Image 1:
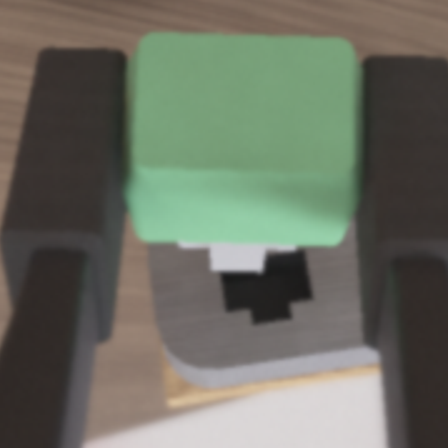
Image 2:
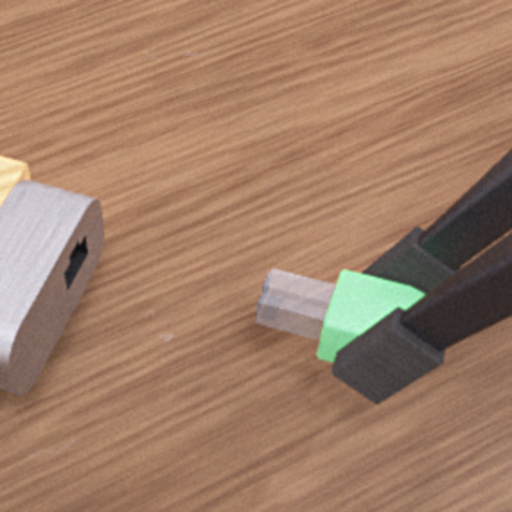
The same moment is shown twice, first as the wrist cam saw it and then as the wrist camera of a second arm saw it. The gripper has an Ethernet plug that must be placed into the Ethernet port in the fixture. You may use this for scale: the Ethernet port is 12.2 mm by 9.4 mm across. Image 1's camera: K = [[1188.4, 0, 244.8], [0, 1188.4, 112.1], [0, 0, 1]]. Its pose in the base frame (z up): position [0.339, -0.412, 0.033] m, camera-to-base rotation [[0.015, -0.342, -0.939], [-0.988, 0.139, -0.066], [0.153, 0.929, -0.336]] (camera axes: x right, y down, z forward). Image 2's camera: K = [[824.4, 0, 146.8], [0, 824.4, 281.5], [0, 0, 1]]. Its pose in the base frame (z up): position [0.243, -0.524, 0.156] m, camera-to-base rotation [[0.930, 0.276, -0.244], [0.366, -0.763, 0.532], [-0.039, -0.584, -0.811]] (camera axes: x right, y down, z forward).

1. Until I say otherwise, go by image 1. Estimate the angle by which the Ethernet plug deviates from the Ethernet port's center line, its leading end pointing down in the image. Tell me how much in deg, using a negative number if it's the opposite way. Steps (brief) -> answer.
Leading end at (237, 216)
30 mm back along its center line: (243, 127)
If it were straight, that would be at (241, 116)
The difference has a component of 11.3 px down in the image
At about 12.21 px/mm, that's 11.3 / 12.21 = 0.9 mm
Its tail end leans asin(0.9 / 30) = 2° that way, so its leading end points up in the image
=> -2
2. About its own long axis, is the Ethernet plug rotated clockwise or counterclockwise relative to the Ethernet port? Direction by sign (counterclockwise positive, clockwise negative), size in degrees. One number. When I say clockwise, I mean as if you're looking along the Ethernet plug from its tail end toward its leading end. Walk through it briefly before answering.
Across its leading end, its midline runs from (180, 215) to (295, 218)
Matched to the Ethernet port, that would run from (180, 225) to (294, 208)
So it's rolled about 10° clockwise
=> -10
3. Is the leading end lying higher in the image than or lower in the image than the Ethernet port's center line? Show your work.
Leading end at (237, 216), Ethernet port at (265, 280)
Gap along the axis ≈ 44.6 mm
Pushed straight in, it lands at (234, 301)
Its miss has a component of 21.2 px down in the image
Scale that way ≈ 7.25 px/mm
Offset = 21.2 / 7.25 = 2.9 mm
=> lower
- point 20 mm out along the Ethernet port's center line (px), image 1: (270, 246)
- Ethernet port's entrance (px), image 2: (76, 263)
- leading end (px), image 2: (263, 295)
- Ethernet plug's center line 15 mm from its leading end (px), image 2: (329, 313)
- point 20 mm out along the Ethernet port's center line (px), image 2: (154, 286)
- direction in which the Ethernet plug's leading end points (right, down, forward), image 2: [-0.93, -0.26, 0.27]
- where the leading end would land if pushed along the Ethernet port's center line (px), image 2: (83, 242)
